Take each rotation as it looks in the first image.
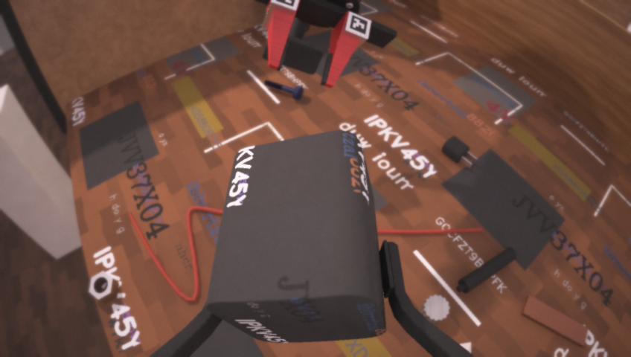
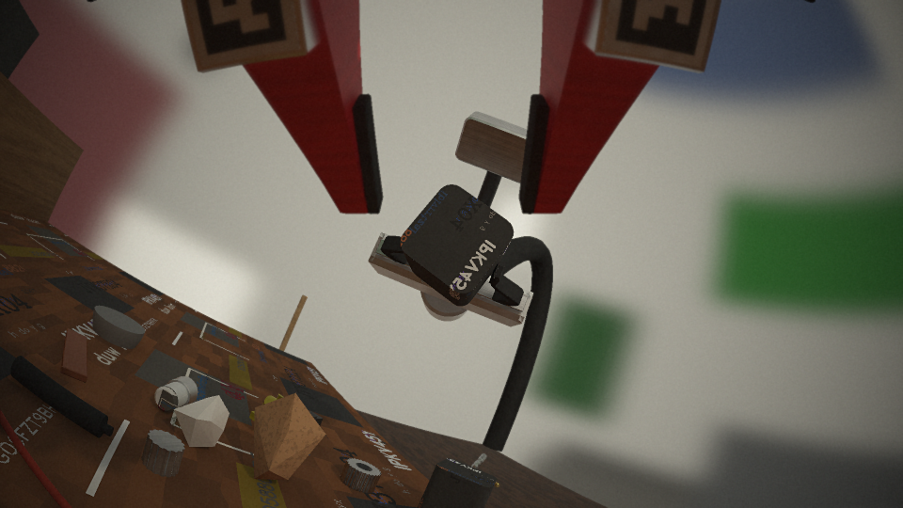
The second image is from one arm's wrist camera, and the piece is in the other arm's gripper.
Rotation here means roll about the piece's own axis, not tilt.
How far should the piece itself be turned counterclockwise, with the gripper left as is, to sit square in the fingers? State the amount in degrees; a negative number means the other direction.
-15.6
